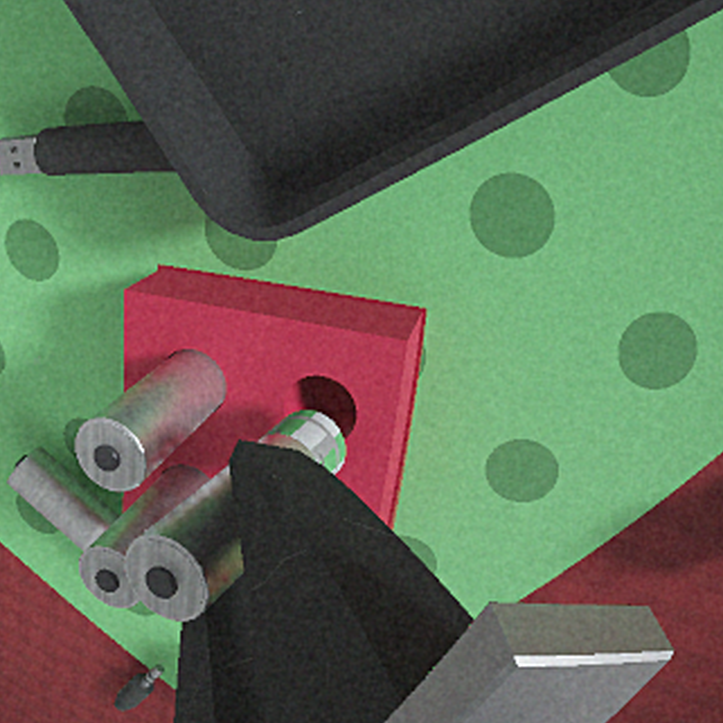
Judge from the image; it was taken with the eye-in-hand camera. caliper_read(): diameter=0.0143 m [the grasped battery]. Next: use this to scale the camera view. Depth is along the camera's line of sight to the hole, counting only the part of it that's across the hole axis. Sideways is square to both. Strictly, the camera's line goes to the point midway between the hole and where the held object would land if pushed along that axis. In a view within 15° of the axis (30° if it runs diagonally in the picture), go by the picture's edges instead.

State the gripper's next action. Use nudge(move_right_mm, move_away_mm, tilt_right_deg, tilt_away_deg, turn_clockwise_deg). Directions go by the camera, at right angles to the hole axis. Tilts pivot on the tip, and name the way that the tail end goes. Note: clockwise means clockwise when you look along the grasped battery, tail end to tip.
nudge(-2.3, -3.0, 7, -1, 0)
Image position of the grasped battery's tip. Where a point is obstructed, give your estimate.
(311, 444)
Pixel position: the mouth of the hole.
(319, 411)
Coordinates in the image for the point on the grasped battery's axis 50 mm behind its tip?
(163, 580)
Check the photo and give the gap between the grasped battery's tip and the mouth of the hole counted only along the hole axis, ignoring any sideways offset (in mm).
6.9 mm
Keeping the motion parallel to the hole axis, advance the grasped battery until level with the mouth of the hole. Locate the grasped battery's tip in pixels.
(321, 428)
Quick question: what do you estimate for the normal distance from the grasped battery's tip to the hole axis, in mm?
3.8 mm
